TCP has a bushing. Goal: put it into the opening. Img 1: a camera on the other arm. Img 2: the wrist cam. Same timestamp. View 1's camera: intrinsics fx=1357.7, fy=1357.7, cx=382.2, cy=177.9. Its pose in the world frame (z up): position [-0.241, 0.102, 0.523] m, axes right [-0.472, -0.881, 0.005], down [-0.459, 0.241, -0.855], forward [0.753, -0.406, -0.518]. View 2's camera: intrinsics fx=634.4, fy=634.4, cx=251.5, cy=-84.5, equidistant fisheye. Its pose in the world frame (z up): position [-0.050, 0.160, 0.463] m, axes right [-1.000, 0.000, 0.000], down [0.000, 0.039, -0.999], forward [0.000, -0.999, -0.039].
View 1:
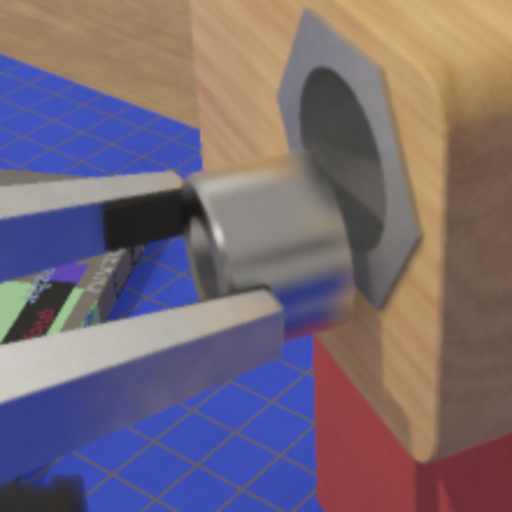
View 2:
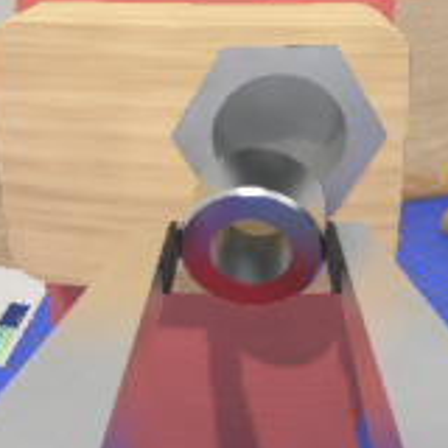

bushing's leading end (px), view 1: (320, 237)
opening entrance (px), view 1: (340, 160)
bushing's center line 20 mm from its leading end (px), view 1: (216, 263)
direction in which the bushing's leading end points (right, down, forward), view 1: [0.92, -0.22, 0.32]
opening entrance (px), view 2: (279, 137)
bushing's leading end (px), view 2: (258, 206)
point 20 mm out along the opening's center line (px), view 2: (283, 171)
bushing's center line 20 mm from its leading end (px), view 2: (251, 248)
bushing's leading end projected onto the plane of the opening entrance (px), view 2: (258, 203)
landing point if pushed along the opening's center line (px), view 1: (329, 234)
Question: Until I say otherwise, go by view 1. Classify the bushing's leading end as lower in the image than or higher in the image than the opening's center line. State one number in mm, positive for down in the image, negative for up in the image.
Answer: 12
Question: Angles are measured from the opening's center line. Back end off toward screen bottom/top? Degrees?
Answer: Toward screen top, 1.8°
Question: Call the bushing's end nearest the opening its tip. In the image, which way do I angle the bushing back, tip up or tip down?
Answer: Tip up
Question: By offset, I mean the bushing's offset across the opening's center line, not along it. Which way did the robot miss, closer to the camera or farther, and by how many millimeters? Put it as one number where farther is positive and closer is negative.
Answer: +15 mm
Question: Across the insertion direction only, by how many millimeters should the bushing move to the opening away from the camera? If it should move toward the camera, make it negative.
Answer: -15 mm
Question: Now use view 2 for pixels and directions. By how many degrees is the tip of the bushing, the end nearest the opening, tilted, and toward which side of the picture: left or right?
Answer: 5.4° to the right
